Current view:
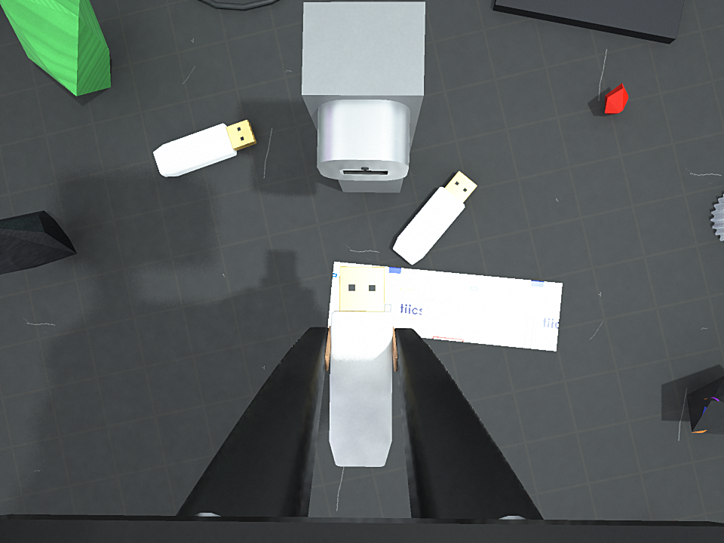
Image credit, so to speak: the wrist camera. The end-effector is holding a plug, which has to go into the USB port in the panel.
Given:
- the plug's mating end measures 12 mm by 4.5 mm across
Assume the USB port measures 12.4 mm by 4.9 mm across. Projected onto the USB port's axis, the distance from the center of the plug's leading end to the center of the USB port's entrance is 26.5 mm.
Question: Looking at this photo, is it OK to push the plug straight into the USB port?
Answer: No. Swing the plug's back end 2 degrees away from the viewer, pivoting on its leading end. Twist it 2 degrees anticlockwise, as seen from its back end. Shift the plug 3.8 mm away from the viewer. Then push it straight in.

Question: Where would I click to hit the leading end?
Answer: (362, 267)

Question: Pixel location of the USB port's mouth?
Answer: (365, 172)

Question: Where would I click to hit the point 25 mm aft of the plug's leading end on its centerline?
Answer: (361, 360)

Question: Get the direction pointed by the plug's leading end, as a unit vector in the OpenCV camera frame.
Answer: [0.01, -1.00, 0.05]

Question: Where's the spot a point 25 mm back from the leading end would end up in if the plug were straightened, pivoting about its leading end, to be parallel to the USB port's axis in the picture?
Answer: (360, 359)

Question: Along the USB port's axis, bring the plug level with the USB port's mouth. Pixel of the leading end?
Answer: (364, 169)

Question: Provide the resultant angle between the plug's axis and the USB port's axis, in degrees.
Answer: 2
